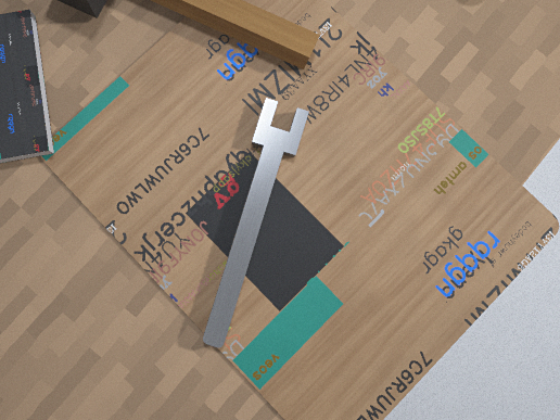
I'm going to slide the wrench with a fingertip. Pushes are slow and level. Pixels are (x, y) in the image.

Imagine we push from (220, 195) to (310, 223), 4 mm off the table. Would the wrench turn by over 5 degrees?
Yes.
